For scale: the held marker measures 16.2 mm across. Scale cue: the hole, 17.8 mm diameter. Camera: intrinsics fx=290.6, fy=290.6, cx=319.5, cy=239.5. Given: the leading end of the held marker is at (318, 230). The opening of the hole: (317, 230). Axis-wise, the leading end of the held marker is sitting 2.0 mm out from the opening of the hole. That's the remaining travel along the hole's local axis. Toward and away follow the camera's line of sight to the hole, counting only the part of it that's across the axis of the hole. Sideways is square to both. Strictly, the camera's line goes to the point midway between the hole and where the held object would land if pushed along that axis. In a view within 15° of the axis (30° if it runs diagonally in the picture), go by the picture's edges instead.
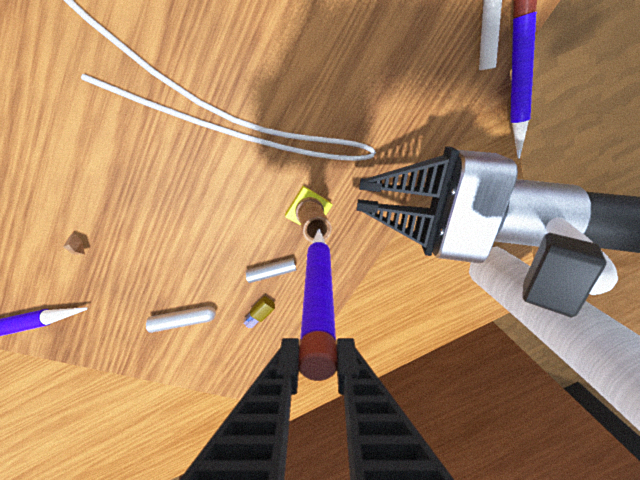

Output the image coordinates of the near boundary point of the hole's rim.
(313, 221)

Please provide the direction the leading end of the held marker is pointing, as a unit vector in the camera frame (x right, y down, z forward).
[0.00, -0.44, 0.90]

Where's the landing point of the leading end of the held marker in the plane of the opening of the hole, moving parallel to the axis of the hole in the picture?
(318, 229)

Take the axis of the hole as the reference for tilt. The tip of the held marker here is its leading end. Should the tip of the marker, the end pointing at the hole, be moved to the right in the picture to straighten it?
No
